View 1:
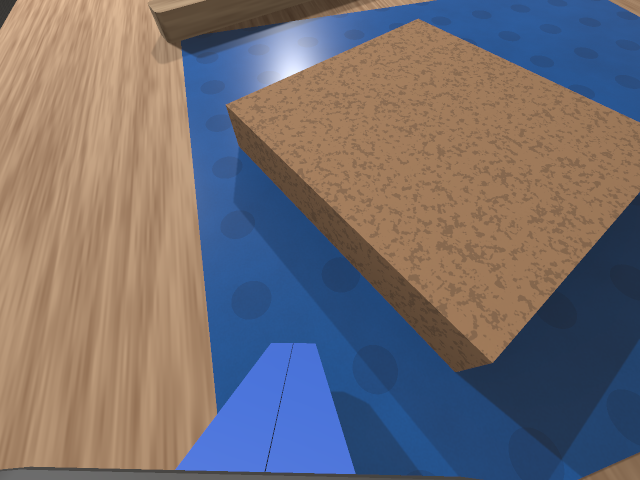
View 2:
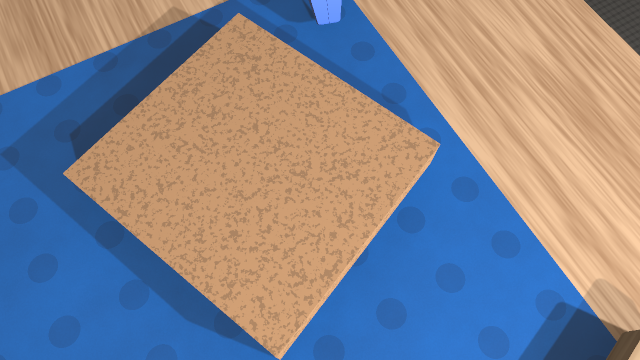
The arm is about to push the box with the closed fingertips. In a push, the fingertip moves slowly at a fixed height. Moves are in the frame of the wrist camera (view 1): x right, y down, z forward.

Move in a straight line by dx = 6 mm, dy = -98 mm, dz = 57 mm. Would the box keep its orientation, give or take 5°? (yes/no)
no

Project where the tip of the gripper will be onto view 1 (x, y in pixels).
(314, 130)
